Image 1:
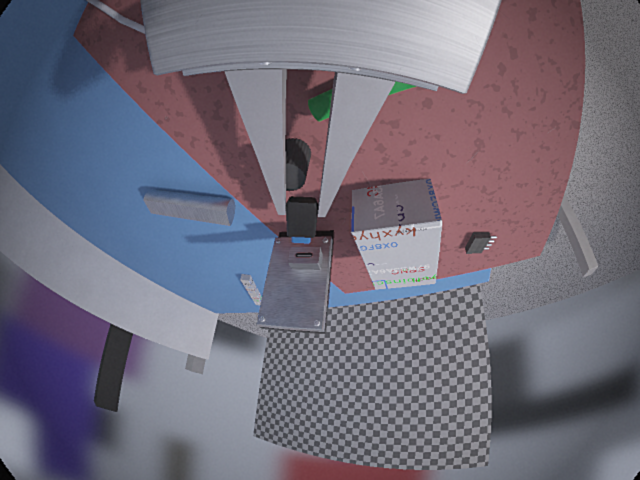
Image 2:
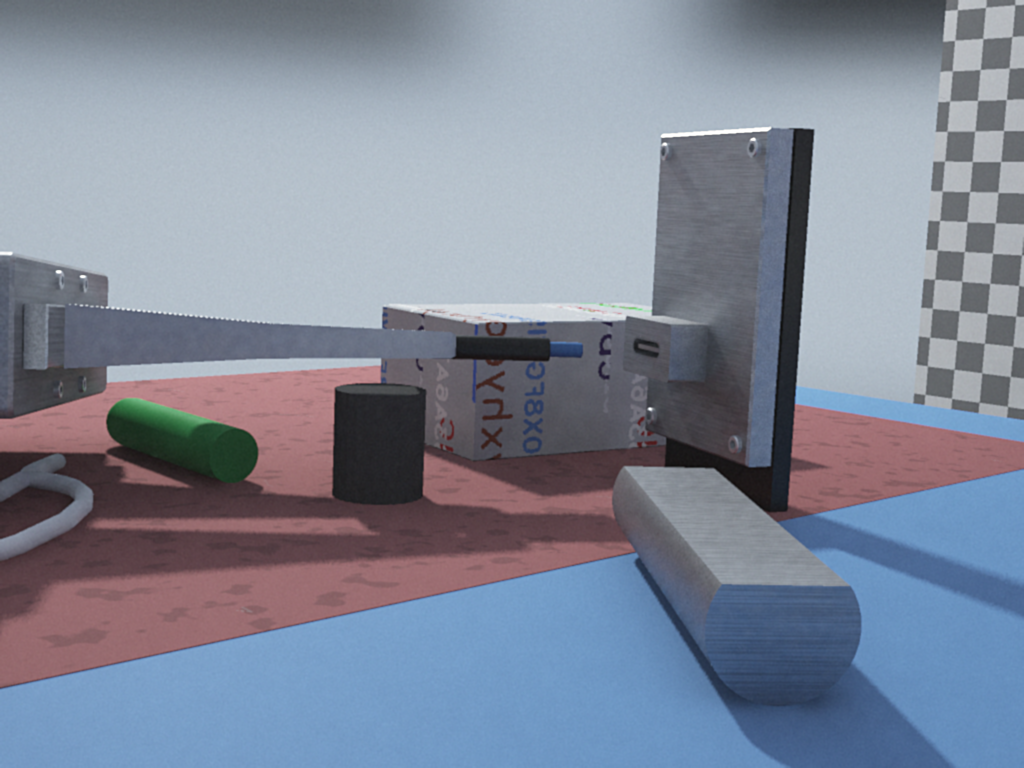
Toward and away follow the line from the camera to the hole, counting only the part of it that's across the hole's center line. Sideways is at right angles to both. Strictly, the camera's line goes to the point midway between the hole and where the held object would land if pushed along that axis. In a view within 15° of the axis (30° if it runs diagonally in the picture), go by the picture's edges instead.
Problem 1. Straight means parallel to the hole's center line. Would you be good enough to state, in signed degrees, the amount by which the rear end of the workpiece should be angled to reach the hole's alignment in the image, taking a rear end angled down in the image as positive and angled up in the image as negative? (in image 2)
+2°
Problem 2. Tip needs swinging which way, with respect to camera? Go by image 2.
Away from the camera.
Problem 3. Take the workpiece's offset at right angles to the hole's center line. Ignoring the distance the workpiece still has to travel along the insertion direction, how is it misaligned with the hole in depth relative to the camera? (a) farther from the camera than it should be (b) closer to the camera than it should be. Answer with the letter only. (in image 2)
a
